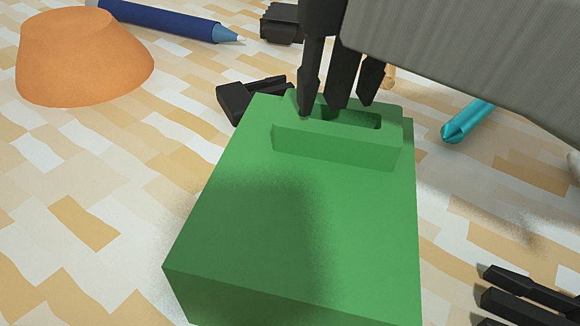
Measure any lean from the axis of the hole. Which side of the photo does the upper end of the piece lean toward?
The right.
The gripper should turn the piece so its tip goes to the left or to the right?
So the tip goes to the right.
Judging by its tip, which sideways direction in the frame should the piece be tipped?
Right
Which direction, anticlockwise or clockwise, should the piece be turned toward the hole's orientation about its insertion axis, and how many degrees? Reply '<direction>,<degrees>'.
clockwise,31
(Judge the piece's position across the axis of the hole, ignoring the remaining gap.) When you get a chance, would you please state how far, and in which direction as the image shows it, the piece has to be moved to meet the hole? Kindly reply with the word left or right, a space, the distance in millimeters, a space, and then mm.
right 3 mm
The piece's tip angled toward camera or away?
away
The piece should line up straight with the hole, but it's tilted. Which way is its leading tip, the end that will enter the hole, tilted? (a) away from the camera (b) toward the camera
a
